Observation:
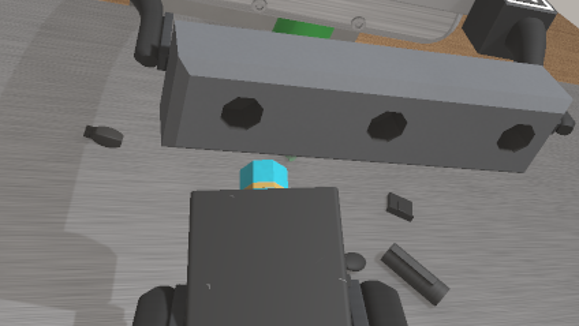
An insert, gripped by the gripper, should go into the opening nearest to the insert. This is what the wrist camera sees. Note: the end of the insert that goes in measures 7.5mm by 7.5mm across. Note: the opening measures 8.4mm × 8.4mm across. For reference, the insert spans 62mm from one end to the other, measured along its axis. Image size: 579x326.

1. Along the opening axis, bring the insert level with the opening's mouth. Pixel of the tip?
(241, 80)

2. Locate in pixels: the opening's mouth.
(241, 114)

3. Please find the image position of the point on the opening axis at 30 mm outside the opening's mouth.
(266, 227)

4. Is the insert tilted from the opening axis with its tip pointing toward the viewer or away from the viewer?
toward

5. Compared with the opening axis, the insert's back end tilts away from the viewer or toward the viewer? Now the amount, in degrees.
5.6° away

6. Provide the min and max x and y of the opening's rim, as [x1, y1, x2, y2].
[220, 97, 263, 130]

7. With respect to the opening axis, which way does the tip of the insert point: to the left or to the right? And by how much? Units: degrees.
8.9° right

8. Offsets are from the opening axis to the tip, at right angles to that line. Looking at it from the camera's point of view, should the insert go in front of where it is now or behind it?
behind

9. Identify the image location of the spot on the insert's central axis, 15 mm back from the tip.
(266, 255)

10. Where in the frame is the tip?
(263, 174)
